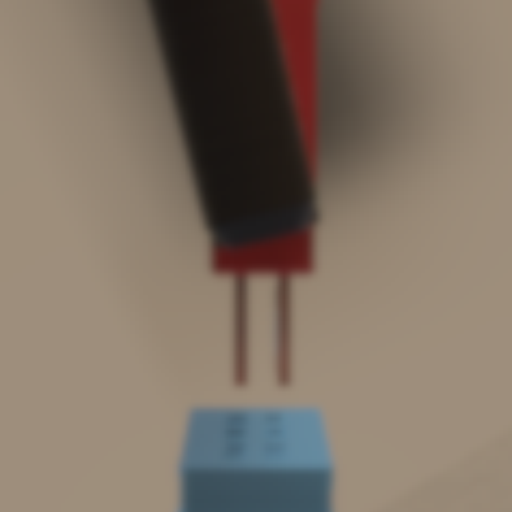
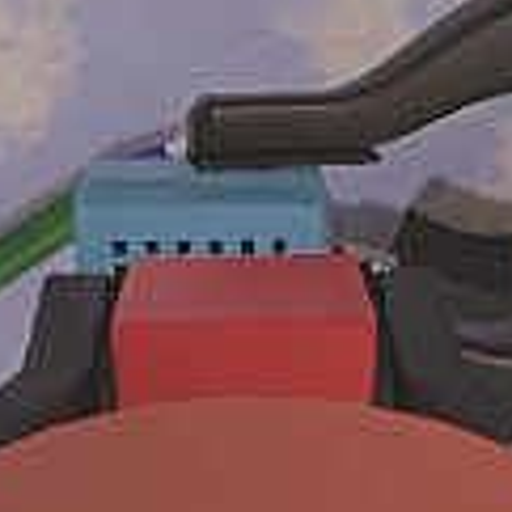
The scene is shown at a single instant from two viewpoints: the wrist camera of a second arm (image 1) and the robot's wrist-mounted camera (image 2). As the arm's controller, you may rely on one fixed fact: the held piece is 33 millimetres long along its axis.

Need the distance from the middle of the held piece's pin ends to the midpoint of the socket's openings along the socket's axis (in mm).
7

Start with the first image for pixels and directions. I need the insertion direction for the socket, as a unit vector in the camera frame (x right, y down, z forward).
[0.00, 0.94, 0.33]

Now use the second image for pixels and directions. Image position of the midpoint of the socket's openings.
[199, 263]

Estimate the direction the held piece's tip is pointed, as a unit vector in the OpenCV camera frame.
[-0.01, -0.26, 0.97]

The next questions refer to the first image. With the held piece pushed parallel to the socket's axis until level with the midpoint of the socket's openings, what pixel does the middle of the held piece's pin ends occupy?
[261, 446]

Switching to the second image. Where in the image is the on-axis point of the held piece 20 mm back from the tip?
[244, 324]

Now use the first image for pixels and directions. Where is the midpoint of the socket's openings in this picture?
[255, 435]

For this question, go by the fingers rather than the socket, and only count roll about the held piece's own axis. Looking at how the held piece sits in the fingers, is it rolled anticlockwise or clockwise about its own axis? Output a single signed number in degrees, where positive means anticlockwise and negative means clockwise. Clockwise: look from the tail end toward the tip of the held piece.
0

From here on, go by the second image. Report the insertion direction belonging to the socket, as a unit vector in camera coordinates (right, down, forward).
[-0.01, -0.26, 0.97]

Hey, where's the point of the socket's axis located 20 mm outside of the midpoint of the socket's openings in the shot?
[194, 310]

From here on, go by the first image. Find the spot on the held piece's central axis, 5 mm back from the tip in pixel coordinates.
[261, 309]

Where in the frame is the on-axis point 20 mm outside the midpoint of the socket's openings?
[255, 205]

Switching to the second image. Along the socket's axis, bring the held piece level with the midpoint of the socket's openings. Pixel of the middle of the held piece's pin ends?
[243, 258]

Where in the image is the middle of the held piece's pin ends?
[243, 272]

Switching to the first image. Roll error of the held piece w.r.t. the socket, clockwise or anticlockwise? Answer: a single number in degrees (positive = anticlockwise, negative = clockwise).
0

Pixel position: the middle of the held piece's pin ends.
[261, 368]

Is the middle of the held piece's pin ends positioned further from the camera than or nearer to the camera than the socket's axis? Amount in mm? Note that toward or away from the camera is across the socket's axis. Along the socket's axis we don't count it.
5 mm nearer

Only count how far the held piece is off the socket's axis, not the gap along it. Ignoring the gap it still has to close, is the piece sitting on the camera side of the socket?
Yes
